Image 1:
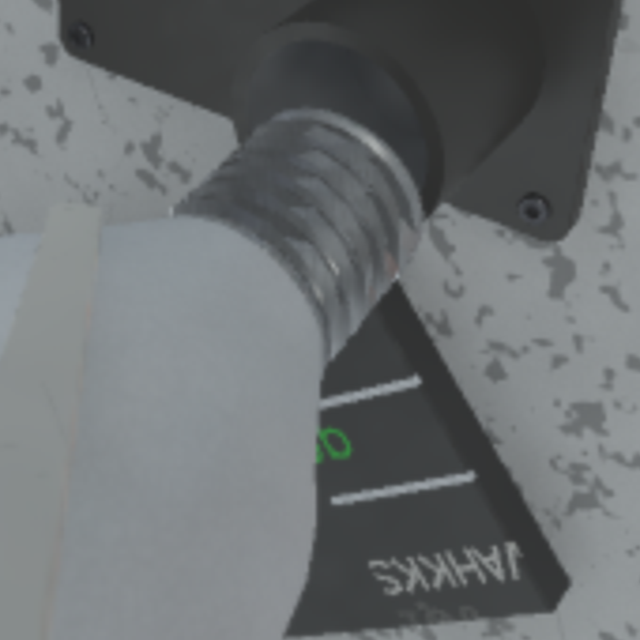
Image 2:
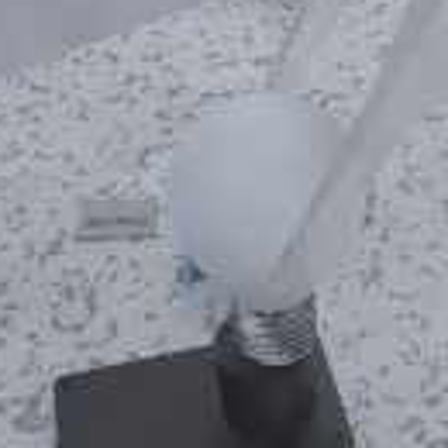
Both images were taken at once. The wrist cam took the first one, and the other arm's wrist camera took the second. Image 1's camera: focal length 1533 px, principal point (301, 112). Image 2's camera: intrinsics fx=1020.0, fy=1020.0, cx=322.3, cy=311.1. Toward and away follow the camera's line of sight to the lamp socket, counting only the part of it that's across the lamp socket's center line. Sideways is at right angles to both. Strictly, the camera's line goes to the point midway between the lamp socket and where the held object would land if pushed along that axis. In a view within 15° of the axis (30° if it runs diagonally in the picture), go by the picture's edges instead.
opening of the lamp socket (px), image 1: (333, 136)
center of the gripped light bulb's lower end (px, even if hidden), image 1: (337, 191)
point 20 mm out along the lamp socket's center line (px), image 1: (248, 209)
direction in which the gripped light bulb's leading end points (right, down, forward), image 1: [0.51, -0.49, 0.70]
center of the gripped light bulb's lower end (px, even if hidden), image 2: (275, 334)
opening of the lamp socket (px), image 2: (262, 340)
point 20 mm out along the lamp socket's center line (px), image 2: (256, 294)
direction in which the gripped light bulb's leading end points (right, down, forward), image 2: [0.01, 0.66, 0.76]
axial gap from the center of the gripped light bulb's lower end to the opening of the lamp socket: 5 mm
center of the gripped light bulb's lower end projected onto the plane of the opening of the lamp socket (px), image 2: (277, 346)
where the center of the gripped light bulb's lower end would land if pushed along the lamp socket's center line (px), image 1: (358, 172)
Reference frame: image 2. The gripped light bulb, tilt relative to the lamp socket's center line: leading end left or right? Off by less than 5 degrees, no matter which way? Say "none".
none
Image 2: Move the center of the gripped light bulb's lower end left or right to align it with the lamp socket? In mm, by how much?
4 mm left
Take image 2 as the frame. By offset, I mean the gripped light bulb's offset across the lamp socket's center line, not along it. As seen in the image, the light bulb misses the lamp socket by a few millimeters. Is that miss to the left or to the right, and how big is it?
To the right, 4 mm
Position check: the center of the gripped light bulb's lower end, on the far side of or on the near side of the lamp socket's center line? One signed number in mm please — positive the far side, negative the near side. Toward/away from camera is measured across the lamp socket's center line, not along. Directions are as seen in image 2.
-3
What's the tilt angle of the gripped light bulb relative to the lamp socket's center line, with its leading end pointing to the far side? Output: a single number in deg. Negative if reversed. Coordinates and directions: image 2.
5
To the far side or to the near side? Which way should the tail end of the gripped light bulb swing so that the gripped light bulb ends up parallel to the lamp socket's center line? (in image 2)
far side
